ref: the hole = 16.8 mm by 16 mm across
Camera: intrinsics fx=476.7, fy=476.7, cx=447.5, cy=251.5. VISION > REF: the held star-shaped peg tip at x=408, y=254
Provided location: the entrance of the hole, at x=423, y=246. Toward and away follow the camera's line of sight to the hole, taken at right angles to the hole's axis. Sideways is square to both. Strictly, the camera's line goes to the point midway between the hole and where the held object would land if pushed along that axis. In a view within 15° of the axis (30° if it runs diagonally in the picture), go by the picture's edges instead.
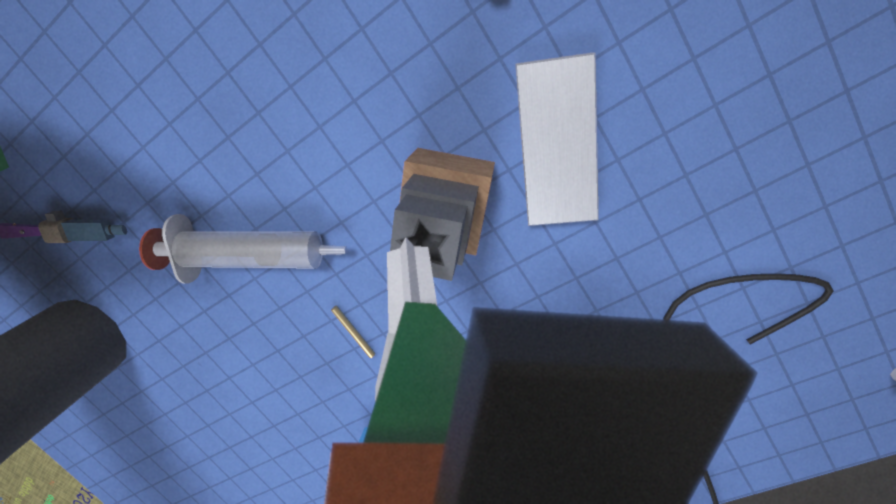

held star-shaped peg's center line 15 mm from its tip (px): x=410, y=281
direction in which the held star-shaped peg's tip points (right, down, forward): [-0.12, -0.54, 0.83]
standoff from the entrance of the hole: 9 mm
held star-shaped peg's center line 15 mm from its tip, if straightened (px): x=397, y=274
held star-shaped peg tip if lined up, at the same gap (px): x=419, y=256

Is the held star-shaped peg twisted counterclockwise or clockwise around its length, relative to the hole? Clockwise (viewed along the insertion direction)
clockwise

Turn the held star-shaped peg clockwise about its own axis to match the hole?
no

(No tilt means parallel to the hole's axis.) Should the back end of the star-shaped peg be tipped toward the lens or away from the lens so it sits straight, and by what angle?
Toward the lens, 2°

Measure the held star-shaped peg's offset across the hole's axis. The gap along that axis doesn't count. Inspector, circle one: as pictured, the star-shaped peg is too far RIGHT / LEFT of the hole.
Left

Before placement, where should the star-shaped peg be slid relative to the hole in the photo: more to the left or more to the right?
It should be slid more to the right.
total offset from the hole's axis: 4 mm
